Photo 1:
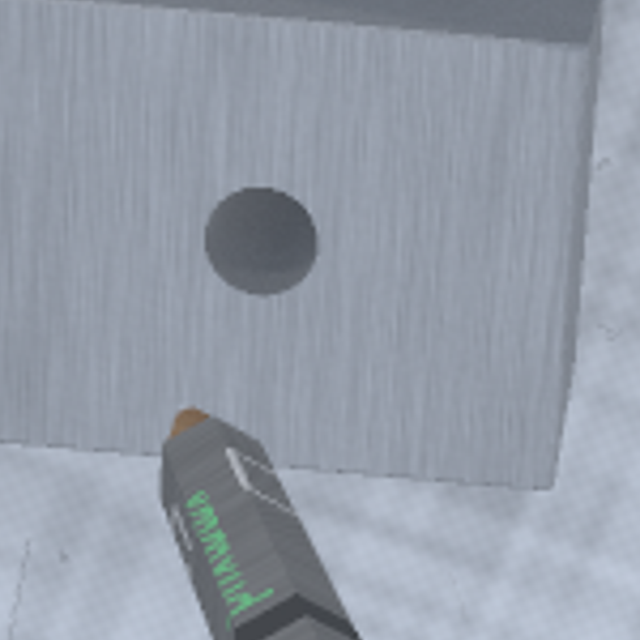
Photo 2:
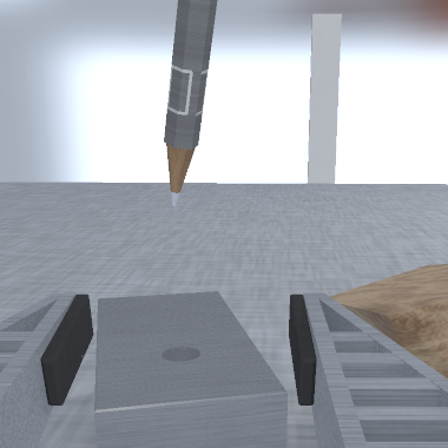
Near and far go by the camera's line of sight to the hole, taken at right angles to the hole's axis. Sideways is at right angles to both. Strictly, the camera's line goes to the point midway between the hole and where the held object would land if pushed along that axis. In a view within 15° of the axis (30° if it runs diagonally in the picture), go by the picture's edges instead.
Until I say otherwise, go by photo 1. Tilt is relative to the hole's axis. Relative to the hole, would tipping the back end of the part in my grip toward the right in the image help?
No
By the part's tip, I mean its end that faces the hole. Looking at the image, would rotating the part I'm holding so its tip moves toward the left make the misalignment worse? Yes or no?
Yes
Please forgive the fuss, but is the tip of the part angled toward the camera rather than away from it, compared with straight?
No
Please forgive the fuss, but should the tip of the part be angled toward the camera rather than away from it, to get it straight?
Yes
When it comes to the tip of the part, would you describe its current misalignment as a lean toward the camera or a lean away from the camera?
Away
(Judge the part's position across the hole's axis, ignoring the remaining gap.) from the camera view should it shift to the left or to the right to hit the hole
to the left
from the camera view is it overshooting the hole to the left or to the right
to the right
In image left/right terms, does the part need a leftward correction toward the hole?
Yes
